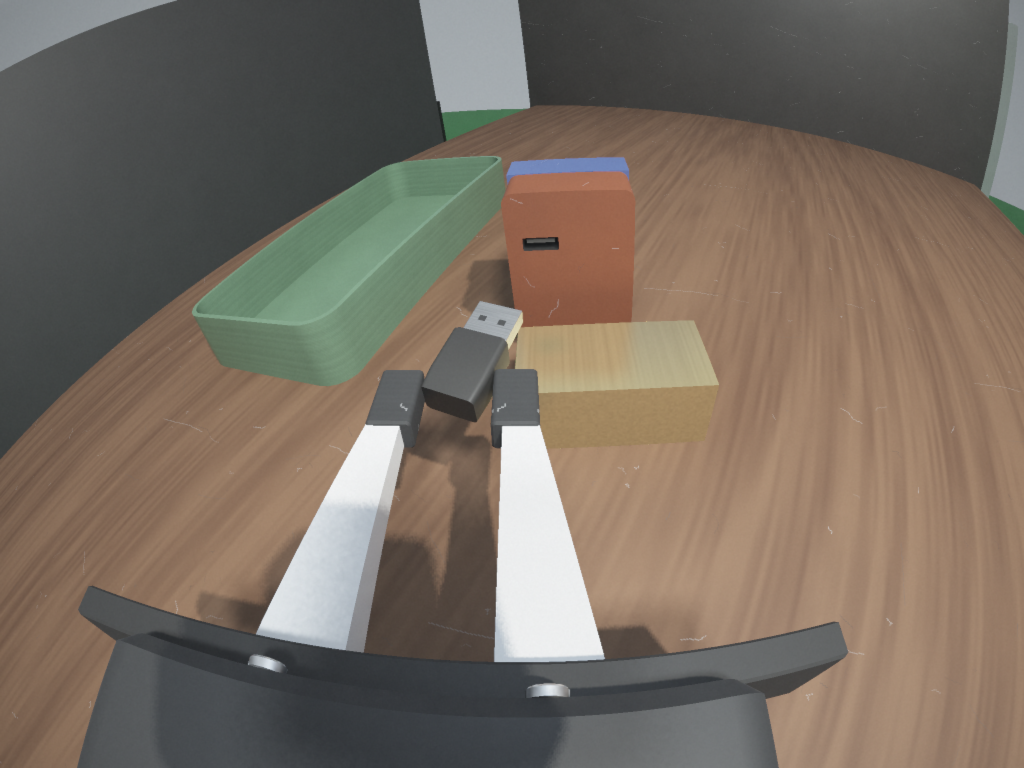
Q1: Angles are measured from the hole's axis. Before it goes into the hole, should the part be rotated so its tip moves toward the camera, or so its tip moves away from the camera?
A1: It should be rotated so its tip moves away from the camera.
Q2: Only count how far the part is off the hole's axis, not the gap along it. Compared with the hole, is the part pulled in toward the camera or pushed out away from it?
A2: Pulled in
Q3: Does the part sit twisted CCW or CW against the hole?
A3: It sits twisted 5° CW.
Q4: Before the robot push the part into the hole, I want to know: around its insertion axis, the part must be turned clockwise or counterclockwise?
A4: Counterclockwise
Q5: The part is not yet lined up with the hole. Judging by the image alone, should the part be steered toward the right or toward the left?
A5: Toward the right
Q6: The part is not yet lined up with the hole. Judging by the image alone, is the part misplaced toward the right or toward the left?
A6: Toward the left
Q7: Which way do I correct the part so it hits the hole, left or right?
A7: right
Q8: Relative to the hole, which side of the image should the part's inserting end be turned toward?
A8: Left
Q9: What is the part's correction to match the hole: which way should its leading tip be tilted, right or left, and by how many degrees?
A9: Left, 14 degrees
